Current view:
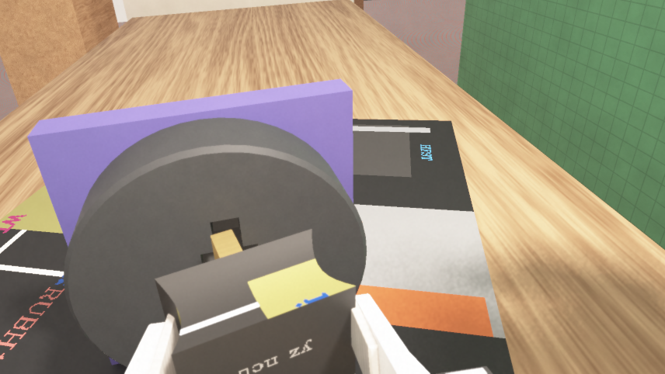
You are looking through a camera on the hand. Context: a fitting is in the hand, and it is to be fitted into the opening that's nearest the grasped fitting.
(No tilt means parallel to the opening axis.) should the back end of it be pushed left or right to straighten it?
left

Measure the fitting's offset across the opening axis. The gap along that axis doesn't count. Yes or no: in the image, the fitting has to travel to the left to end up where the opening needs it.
No

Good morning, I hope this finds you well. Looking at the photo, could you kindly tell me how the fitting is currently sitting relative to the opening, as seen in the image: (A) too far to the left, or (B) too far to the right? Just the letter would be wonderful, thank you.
A

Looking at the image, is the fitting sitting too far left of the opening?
Yes
